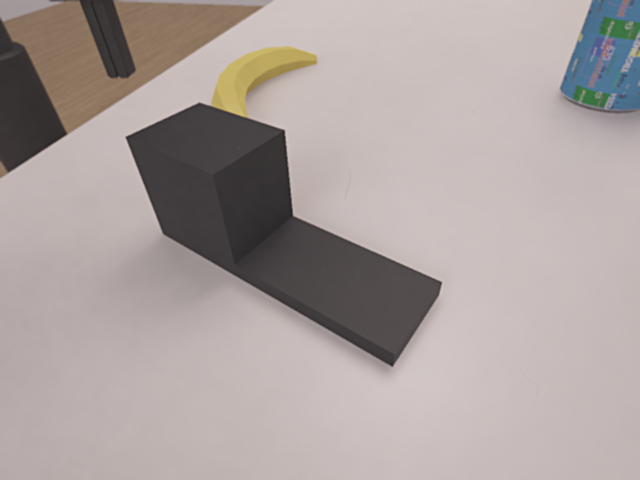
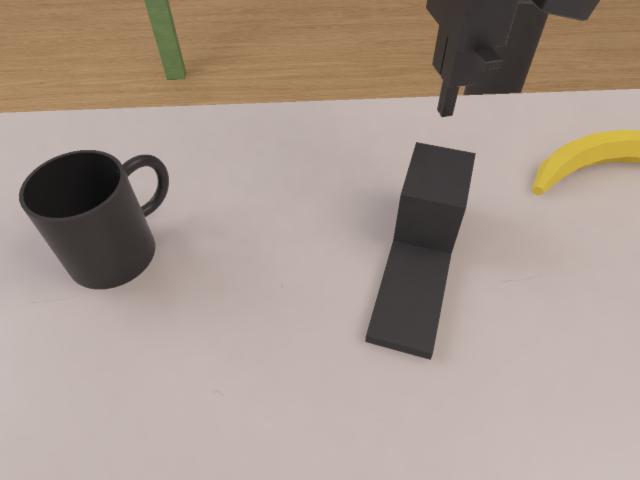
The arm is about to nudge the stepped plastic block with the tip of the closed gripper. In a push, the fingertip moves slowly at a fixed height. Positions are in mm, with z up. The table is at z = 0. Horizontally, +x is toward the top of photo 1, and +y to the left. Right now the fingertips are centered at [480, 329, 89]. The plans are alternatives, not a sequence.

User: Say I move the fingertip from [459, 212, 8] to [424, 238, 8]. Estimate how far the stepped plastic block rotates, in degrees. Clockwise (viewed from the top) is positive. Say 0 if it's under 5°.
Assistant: 22

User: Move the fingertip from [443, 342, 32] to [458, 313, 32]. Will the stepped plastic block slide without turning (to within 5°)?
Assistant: No

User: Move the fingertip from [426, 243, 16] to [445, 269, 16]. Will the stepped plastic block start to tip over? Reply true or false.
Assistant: false

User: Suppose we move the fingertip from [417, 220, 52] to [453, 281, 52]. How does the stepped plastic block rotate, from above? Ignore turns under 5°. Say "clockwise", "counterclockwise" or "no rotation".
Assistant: no rotation

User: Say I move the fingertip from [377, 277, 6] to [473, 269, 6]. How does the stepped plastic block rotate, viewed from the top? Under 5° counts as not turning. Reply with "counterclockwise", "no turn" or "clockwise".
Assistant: counterclockwise

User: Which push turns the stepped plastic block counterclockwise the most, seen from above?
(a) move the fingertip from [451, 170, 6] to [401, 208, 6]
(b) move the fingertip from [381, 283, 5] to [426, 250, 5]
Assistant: (b)

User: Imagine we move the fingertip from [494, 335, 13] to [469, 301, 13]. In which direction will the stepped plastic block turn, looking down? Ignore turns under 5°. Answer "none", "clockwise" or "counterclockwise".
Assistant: none
